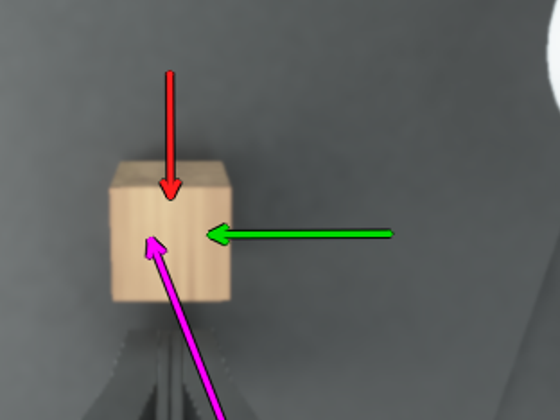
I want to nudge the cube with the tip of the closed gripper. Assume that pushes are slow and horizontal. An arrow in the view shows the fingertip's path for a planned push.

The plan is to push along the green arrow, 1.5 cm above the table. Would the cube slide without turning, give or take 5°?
Yes
